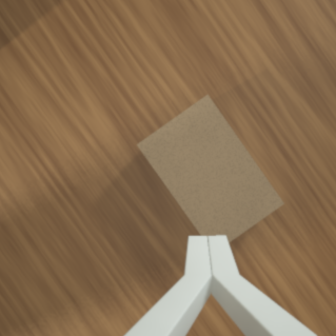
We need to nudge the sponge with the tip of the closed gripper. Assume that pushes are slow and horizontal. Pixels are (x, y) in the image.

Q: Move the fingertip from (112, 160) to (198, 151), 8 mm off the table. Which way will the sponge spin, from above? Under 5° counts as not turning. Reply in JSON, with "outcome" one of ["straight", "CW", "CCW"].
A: {"outcome": "CW"}
